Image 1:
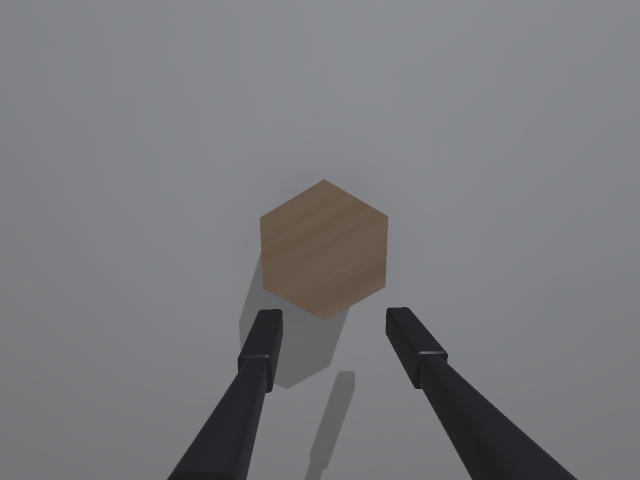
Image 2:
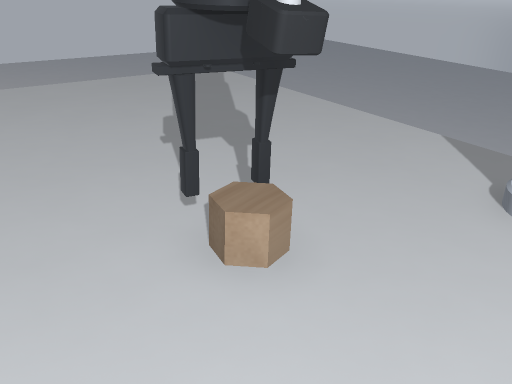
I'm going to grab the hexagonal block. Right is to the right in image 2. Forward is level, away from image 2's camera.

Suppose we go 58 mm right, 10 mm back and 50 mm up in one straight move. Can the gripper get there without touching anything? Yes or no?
Yes
